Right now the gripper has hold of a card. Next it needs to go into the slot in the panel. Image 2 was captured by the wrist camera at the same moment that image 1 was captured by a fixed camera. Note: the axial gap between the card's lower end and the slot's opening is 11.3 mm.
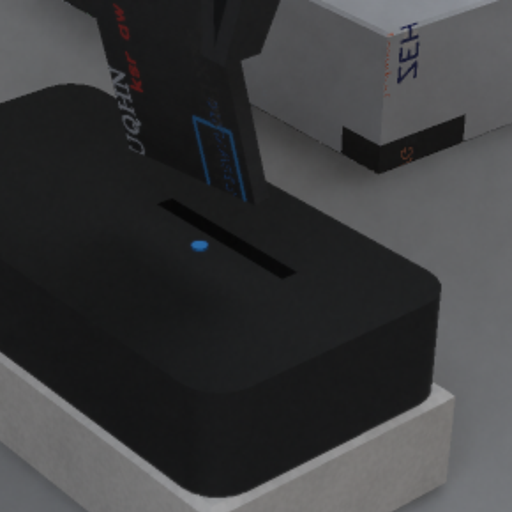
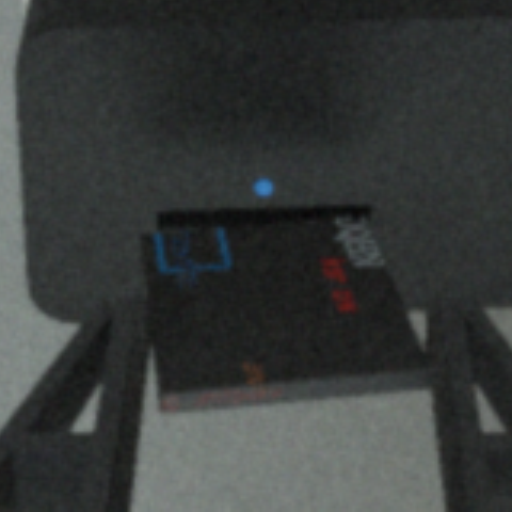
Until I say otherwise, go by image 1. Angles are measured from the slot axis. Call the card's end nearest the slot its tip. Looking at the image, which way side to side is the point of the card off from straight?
Right

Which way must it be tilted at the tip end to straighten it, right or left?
left

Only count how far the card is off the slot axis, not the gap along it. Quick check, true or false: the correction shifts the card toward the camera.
False

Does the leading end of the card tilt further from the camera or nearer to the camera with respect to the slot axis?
Further

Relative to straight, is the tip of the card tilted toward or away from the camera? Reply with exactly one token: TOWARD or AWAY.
AWAY
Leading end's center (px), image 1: (197, 173)
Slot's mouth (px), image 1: (225, 237)
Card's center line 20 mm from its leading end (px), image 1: (161, 19)
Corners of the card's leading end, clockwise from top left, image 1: (130, 149), (143, 142), (269, 198), (255, 207)
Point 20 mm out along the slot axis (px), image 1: (226, 87)
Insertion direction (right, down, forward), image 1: [0.01, 0.79, 0.61]
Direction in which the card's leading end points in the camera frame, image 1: [0.21, 0.74, 0.64]
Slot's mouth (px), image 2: (263, 216)
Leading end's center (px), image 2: (253, 234)
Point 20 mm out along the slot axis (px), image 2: (272, 333)
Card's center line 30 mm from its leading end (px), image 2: (294, 380)
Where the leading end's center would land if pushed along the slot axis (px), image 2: (249, 173)
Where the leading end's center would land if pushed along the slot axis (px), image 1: (197, 257)

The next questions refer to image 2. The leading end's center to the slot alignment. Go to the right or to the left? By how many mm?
Right, 1.3 mm

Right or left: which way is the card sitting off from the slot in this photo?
left
